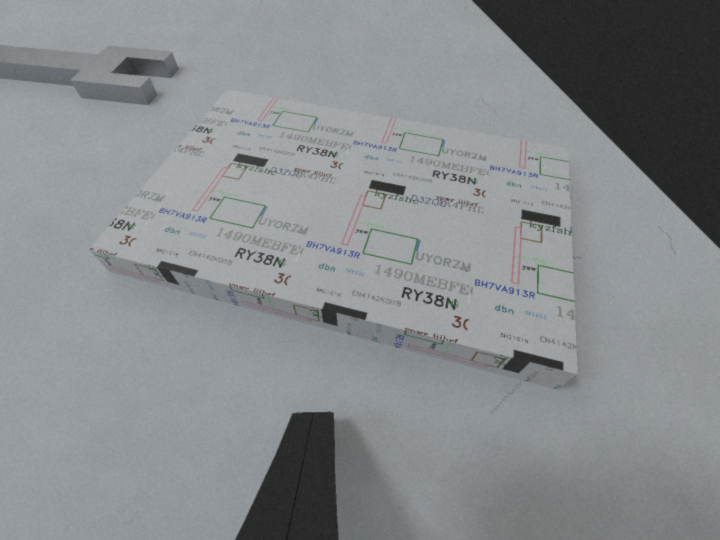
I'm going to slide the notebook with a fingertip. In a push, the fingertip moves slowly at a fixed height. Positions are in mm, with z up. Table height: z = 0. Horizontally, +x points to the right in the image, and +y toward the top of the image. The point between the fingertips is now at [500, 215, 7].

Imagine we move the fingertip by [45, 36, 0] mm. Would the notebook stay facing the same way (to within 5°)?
No.
